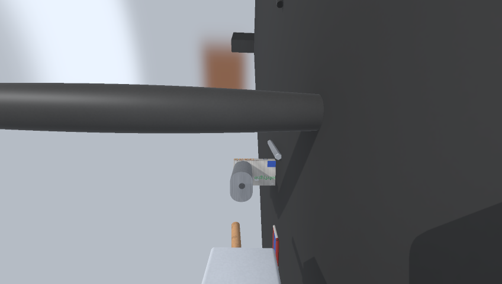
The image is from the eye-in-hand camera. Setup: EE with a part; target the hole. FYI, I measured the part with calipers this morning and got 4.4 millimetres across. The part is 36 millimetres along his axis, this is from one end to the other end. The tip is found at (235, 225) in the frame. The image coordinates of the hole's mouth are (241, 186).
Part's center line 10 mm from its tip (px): (236, 239)
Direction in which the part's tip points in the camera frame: [-0.14, -0.25, 0.96]
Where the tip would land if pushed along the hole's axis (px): (240, 181)
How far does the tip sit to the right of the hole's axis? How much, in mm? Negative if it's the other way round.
-1.5
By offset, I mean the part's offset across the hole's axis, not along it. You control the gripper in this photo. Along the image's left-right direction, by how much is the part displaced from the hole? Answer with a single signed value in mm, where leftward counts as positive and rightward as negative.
+1.5 mm
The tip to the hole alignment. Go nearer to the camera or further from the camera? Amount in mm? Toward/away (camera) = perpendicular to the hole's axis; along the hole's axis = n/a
Further, 4.2 mm
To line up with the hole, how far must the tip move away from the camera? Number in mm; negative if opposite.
4.2
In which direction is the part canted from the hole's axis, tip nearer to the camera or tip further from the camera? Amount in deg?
Nearer, 8.2°
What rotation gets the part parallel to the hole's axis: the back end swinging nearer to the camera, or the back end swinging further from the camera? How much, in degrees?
Nearer, 8.2°
